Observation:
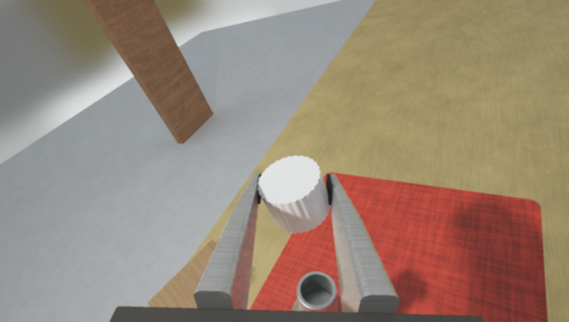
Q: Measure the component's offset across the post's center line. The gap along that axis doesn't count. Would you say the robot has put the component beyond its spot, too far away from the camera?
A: Yes
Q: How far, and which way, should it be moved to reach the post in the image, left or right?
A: 2 mm right
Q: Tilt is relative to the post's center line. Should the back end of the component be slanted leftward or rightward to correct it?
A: It should be slanted rightward.
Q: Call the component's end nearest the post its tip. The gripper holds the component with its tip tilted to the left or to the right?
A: The tip is tilted to the right.
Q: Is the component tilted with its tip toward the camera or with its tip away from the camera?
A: It's tilted 3.6° with its tip away from the camera.
